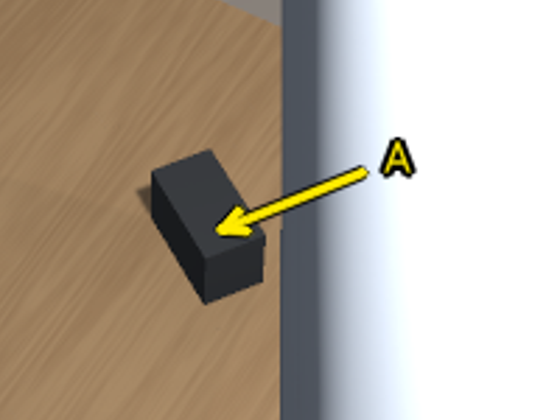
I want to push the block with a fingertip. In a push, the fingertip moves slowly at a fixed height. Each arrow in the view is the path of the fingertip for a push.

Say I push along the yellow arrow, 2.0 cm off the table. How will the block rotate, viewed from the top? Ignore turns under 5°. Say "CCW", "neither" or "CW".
CW

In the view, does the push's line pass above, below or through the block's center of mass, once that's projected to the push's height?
Below it

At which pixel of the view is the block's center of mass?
(207, 226)

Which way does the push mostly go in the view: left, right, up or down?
left

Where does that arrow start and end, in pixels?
From (362, 172) to (222, 229)
